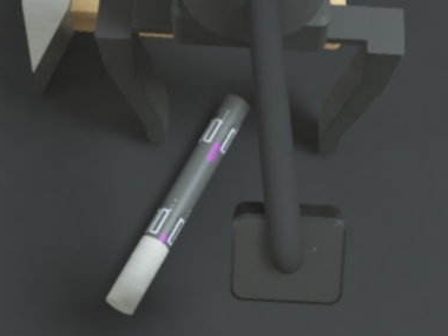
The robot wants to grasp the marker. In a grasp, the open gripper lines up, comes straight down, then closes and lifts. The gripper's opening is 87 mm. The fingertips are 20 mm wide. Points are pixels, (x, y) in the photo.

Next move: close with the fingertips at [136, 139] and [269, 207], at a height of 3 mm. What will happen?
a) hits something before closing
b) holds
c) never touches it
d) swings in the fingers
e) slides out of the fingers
b
